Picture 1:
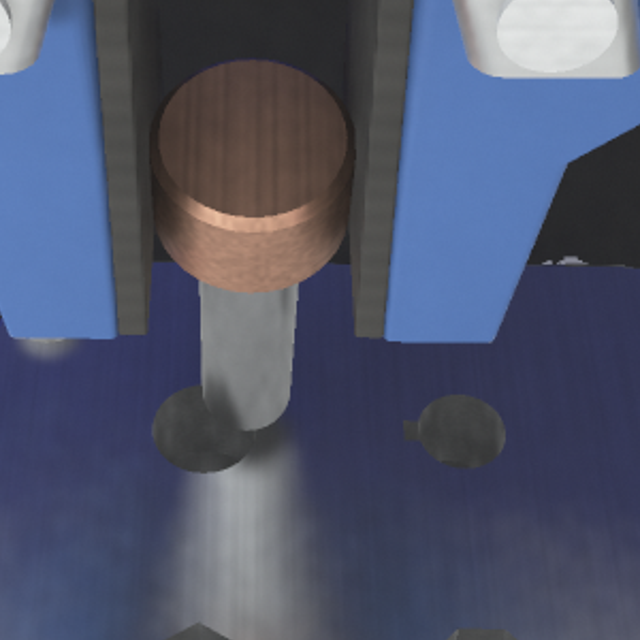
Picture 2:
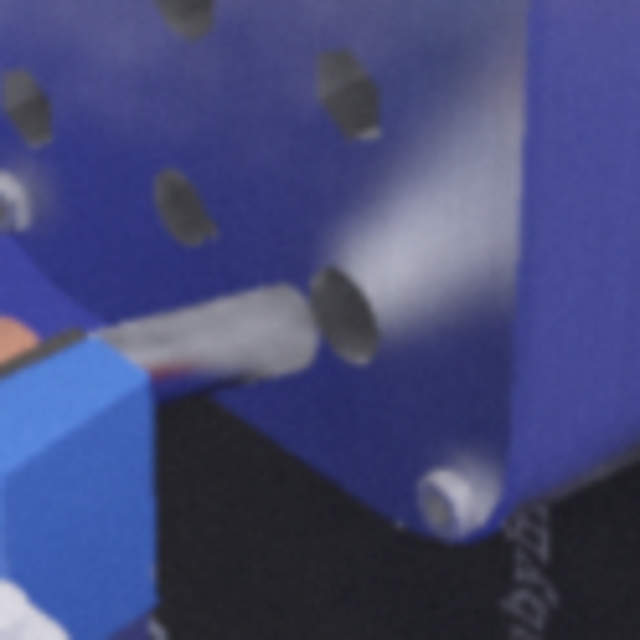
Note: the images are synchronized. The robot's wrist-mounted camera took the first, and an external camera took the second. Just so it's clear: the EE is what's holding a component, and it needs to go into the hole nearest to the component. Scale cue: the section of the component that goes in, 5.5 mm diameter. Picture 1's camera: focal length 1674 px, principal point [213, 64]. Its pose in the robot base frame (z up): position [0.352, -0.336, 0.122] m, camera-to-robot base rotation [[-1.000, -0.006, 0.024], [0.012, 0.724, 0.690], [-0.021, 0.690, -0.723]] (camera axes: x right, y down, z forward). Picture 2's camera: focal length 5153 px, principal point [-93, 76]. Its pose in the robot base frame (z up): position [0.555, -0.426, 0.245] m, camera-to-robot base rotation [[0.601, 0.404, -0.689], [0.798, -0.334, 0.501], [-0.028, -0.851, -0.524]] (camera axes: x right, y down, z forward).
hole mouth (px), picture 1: [204, 428]
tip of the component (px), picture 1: [246, 389]
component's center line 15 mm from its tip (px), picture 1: [249, 272]
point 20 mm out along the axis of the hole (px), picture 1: [199, 217]
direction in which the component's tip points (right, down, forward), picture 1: [0.00, 0.59, 0.81]
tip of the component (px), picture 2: [288, 327]
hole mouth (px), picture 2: [344, 315]
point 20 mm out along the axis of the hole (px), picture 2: [95, 431]
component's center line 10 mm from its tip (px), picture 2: [166, 359]
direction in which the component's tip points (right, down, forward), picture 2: [0.80, -0.17, 0.58]
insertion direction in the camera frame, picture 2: [0.80, -0.33, 0.50]
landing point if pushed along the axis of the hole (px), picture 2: [316, 314]
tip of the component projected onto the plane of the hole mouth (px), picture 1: [246, 411]
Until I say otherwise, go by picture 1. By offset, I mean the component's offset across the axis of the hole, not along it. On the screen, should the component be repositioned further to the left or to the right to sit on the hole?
It should be repositioned further to the left.
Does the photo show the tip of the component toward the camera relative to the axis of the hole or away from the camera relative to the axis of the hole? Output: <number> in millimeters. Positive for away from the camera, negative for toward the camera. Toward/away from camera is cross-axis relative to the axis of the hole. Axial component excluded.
1
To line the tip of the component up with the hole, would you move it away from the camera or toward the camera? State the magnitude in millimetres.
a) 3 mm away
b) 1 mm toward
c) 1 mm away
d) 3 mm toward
b
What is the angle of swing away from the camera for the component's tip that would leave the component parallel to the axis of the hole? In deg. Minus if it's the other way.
-10
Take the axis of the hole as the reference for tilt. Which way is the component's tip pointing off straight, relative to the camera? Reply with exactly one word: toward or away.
away
